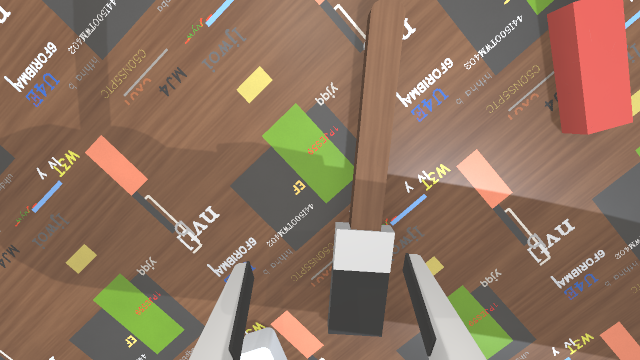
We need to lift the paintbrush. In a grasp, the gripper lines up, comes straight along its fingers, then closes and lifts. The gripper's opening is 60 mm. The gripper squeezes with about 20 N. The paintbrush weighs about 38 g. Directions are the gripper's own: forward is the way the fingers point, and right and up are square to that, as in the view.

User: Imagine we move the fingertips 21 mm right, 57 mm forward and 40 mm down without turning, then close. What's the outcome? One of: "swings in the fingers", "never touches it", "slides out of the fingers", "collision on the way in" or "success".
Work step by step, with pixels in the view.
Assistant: Open fingertips: (311, 232) and (408, 227)
Their height above the table: 4 mm
Way in: clear.
The fingers overlap it by 12 mm from their tips.
Width at the pads: 35 mm
Once gripped, the pads press on it about 5° from head-on.
Weight: about 38 g
Center of mass: (366, 208)
The pads can hold that.
Answer: success
